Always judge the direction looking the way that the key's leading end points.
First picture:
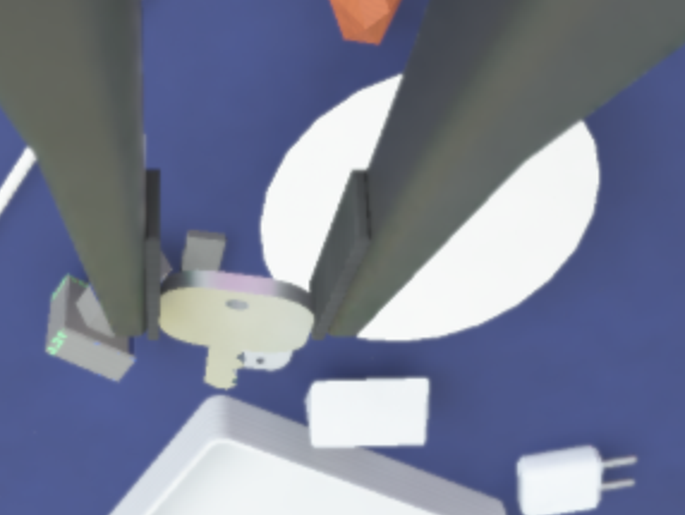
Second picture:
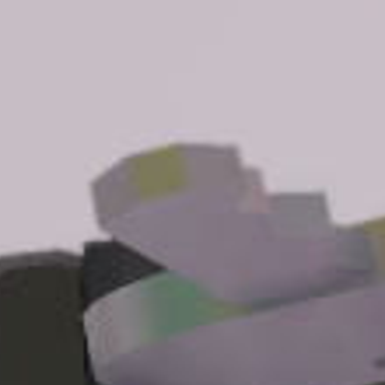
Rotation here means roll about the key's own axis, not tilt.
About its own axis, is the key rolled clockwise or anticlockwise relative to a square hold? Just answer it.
Clockwise
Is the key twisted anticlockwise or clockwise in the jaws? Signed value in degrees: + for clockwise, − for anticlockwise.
8
